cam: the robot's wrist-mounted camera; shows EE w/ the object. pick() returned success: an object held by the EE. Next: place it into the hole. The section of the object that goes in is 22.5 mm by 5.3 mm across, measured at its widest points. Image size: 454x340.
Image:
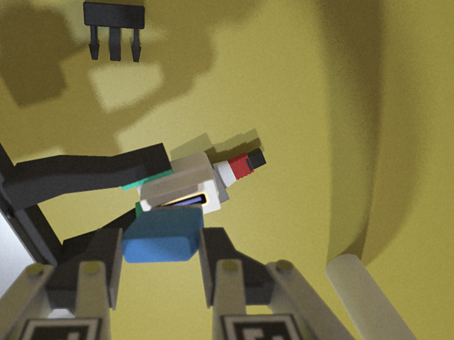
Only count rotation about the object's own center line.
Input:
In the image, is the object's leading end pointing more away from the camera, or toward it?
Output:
Away
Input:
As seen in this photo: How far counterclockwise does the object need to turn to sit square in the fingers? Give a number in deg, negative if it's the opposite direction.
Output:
-8
